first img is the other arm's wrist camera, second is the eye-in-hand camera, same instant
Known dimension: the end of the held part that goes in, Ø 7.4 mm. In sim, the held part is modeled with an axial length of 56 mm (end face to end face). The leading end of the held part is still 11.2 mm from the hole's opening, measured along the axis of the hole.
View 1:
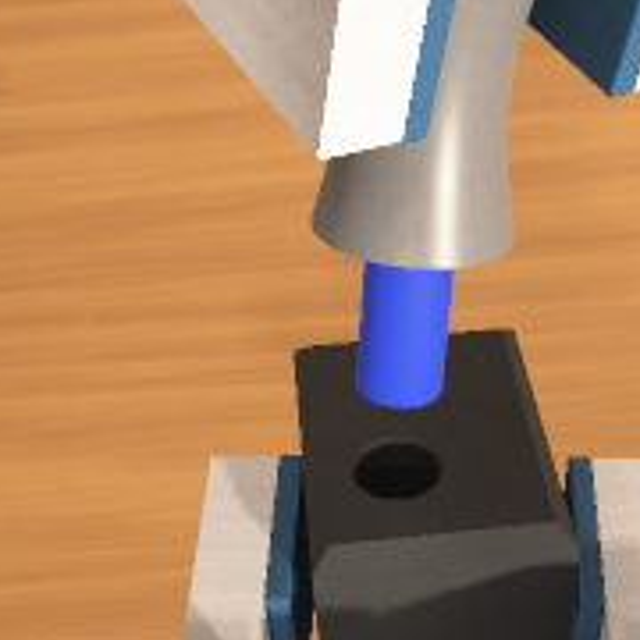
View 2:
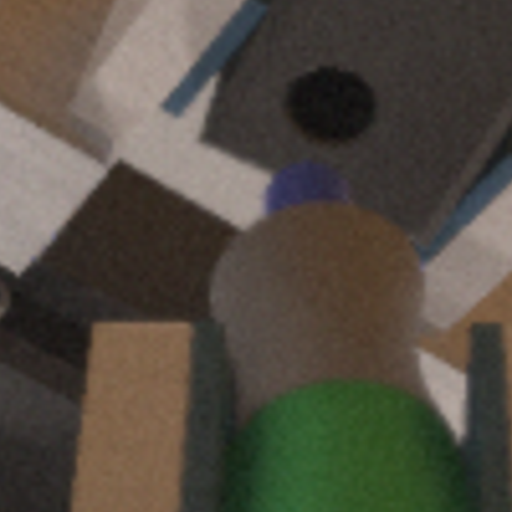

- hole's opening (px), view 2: [330, 106]
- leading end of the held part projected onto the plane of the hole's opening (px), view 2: [323, 125]
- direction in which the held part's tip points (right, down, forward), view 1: [-0.08, 0.89, 0.45]
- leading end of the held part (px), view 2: [306, 199]
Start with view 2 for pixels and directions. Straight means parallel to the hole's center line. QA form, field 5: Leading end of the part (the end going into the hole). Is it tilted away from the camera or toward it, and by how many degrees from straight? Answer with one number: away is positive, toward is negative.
8°
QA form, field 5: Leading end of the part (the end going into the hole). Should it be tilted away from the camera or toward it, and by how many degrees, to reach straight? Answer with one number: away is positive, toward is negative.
-8°
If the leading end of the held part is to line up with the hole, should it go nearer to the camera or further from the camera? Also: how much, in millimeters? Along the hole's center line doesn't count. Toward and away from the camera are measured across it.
2 mm nearer
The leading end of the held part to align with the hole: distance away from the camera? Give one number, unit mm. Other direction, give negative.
-2
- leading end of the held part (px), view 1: [398, 387]
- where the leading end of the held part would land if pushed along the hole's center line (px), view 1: [402, 482]
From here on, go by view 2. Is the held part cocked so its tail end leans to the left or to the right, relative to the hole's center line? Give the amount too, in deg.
10° right
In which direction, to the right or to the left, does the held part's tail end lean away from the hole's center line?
right
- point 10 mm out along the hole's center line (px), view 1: [393, 383]
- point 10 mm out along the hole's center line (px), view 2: [316, 172]
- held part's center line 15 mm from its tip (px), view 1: [412, 225]
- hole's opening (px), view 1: [397, 467]
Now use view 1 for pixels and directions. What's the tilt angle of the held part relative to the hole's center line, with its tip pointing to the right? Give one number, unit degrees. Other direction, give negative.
-6
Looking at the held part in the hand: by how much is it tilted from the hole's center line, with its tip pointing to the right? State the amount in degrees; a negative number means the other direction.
-6
